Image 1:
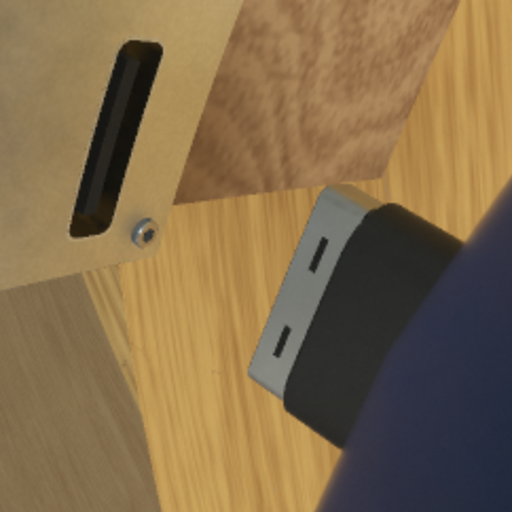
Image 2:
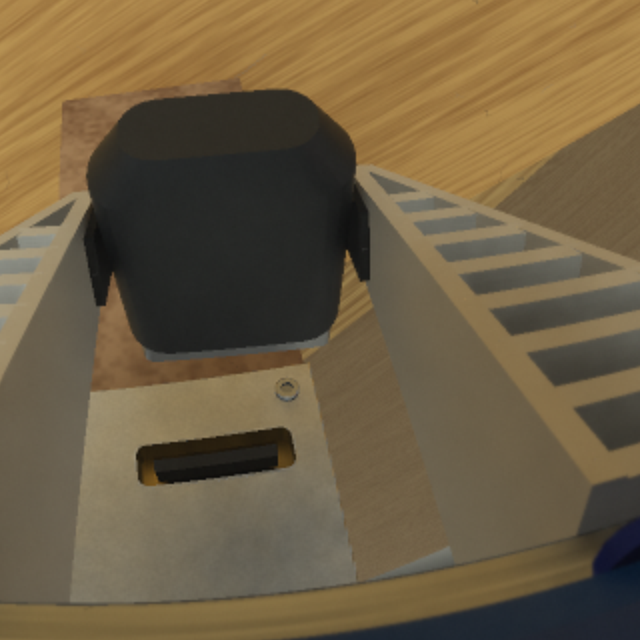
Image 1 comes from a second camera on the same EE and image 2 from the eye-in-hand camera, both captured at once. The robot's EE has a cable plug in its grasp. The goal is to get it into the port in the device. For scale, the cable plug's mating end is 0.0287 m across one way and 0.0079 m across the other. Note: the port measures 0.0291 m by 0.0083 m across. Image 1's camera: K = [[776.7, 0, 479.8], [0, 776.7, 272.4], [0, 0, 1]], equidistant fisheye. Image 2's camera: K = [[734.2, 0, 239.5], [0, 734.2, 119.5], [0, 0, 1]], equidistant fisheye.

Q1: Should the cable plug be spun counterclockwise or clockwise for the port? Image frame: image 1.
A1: Counterclockwise
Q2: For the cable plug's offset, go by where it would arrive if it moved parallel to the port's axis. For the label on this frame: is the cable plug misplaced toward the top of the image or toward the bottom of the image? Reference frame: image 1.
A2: Bottom
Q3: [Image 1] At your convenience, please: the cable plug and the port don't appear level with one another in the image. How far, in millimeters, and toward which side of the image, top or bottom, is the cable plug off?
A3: Toward the bottom, 2 mm
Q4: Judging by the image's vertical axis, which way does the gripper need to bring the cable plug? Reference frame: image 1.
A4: Up
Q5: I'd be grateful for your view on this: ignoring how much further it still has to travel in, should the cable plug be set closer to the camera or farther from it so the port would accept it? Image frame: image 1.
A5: closer
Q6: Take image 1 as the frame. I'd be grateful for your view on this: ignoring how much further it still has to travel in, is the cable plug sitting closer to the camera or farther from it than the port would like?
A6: farther
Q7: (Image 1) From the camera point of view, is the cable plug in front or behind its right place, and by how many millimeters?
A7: Behind, 11 mm
